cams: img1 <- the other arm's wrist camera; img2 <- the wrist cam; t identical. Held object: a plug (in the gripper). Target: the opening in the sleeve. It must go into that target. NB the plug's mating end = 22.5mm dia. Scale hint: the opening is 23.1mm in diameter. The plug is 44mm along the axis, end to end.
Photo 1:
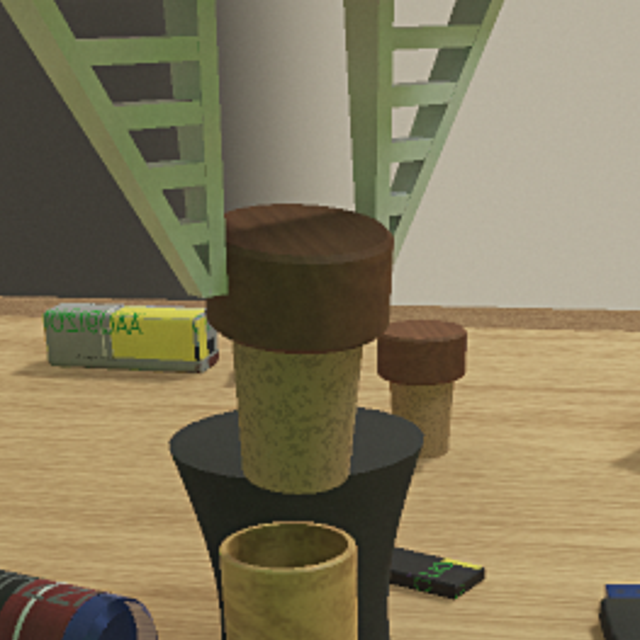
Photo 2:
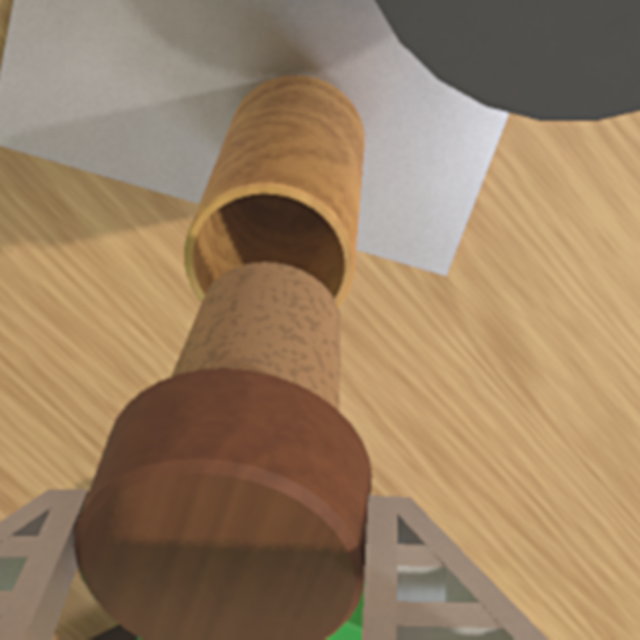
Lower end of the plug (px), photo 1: (296, 470)
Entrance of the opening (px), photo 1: (287, 545)
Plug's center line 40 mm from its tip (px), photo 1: (299, 250)
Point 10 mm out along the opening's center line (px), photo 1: (285, 494)
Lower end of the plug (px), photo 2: (270, 320)
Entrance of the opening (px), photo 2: (268, 263)
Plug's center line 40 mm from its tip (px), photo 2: (222, 547)
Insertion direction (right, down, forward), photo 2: [0.05, -0.39, 0.92]
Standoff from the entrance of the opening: 14.7 mm
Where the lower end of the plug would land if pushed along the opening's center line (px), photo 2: (281, 271)
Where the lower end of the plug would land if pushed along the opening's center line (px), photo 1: (299, 544)

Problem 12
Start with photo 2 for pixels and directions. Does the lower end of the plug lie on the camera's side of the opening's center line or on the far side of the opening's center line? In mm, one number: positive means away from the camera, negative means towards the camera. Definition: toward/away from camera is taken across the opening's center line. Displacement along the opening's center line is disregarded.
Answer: 0.9

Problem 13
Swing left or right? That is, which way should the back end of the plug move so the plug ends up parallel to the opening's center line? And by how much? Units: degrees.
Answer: 0°

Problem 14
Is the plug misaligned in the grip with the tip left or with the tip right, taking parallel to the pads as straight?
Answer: Right

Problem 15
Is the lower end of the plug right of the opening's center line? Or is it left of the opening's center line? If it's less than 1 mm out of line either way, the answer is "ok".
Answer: Right

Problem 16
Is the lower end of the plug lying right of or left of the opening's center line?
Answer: Right

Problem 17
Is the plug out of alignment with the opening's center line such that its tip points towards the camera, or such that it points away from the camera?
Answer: Towards

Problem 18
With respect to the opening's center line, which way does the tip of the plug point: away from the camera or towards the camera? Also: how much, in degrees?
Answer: Towards, 8°

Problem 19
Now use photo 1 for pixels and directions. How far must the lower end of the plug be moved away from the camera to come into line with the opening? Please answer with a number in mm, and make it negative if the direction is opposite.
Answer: 0.0
